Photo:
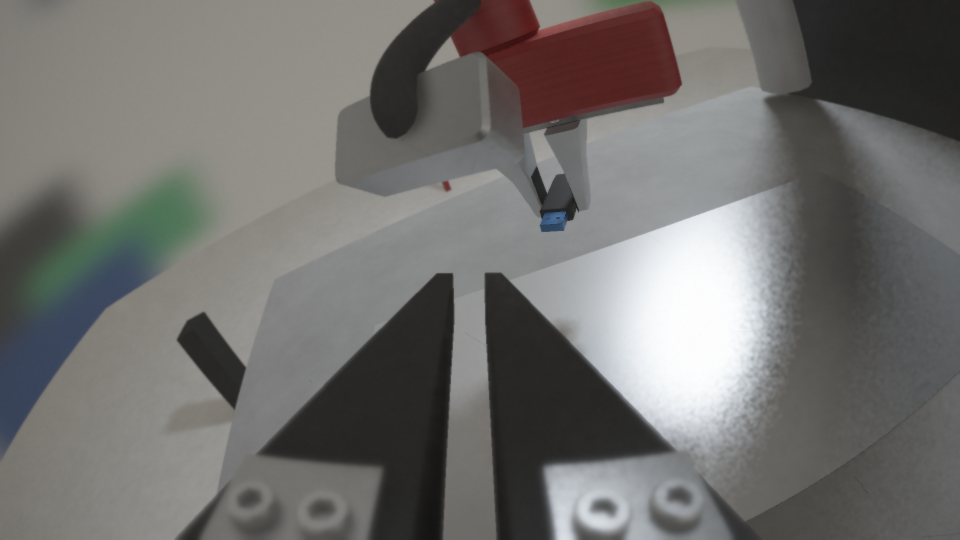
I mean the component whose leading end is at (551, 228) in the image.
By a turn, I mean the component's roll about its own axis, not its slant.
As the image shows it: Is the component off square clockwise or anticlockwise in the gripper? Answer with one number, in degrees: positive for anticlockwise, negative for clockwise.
-5
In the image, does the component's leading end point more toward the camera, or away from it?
Toward
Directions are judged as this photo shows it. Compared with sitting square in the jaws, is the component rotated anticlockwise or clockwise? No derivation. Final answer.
Clockwise
